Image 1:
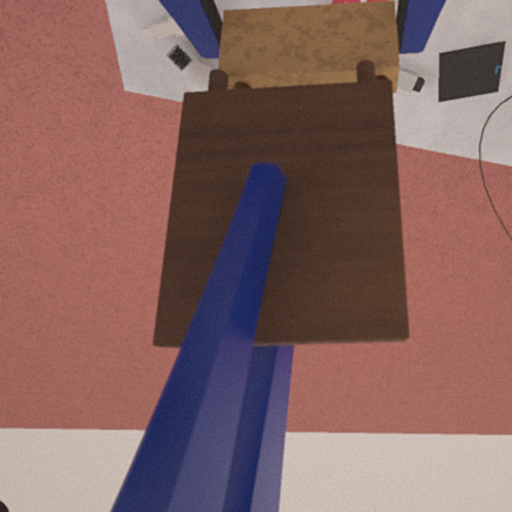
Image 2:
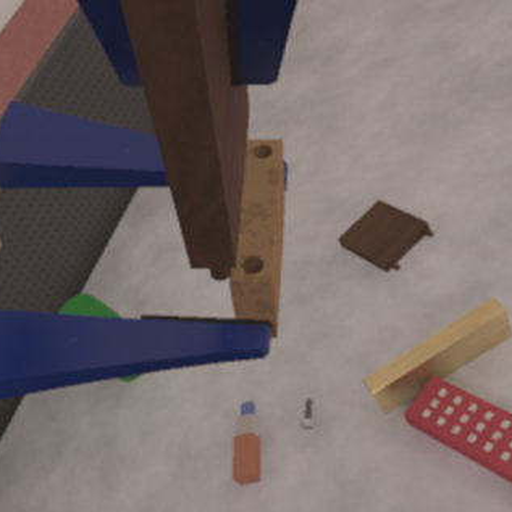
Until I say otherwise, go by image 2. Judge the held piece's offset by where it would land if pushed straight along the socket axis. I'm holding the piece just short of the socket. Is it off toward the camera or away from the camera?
It's off toward the camera.

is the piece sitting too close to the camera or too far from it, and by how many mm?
too close to the camera, 3 mm

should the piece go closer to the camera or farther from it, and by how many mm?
farther from the camera, 3 mm

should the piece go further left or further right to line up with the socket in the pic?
further right

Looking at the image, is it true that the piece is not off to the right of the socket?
Yes

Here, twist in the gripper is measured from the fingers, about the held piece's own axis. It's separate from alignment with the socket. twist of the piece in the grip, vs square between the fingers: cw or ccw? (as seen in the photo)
cw
